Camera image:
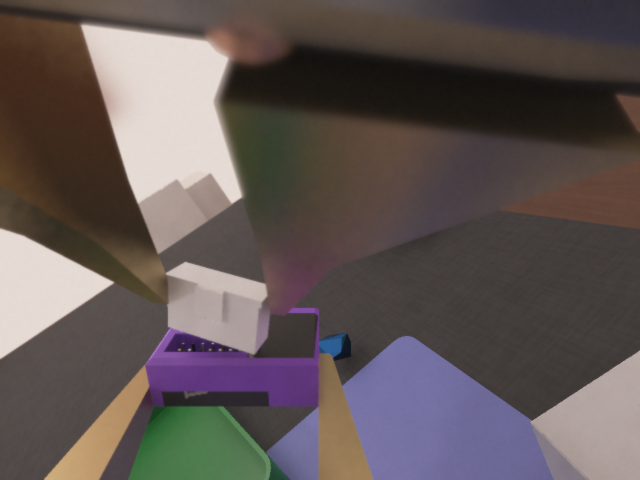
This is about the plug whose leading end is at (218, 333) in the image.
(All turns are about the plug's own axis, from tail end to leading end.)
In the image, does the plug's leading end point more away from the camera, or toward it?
away
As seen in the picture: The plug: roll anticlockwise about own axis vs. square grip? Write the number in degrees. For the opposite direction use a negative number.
-17
